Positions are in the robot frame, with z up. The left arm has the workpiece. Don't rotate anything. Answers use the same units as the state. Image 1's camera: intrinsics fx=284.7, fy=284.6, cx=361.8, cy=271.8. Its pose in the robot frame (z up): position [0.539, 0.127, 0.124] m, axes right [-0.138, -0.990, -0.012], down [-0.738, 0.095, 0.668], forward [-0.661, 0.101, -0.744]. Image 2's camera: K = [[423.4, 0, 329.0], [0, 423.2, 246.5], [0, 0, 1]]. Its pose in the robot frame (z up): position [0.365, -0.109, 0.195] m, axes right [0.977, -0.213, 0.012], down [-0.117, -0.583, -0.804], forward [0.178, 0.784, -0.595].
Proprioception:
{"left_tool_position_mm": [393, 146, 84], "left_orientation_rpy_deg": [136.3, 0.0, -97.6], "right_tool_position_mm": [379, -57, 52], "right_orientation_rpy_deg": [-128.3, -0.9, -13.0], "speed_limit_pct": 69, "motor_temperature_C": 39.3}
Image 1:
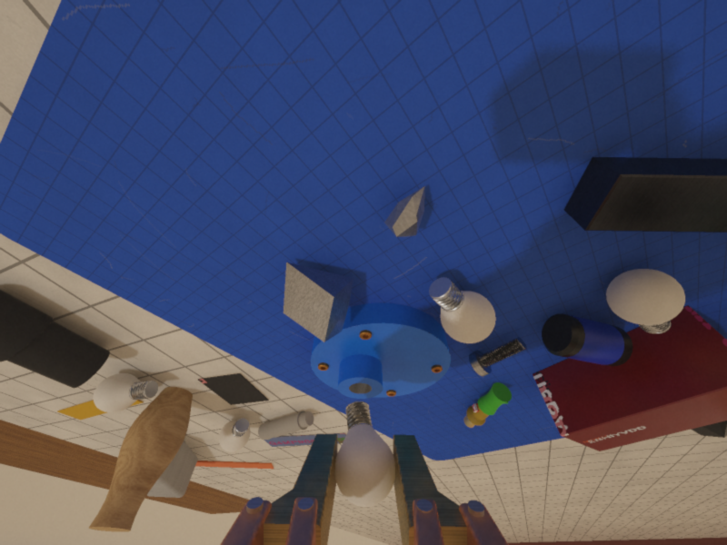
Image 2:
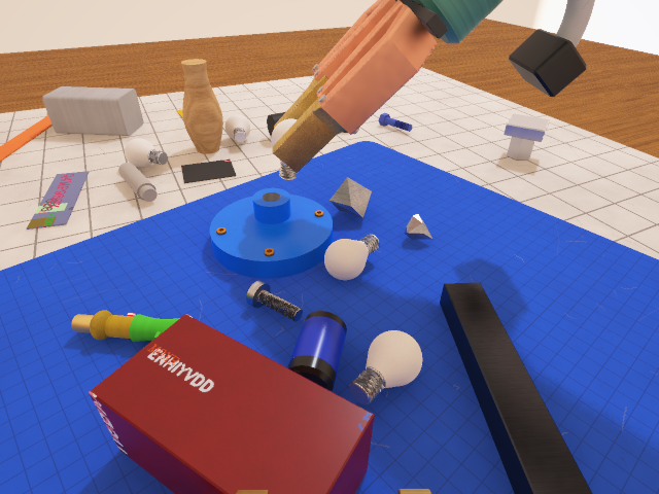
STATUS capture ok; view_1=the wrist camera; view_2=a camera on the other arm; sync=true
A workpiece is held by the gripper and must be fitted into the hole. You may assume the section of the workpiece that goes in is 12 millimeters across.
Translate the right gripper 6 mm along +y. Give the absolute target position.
[379, -51, 52]
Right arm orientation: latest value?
[-128.3, -0.9, -13.0]
